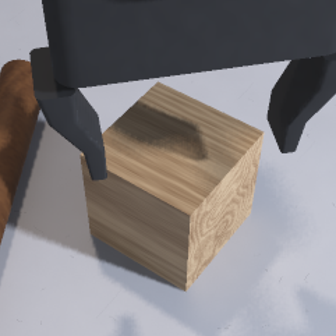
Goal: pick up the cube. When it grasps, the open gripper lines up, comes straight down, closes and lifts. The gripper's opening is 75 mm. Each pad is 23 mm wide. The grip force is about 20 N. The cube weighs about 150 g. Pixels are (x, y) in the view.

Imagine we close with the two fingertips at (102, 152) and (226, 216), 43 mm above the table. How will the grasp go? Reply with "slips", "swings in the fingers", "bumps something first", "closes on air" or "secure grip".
secure grip
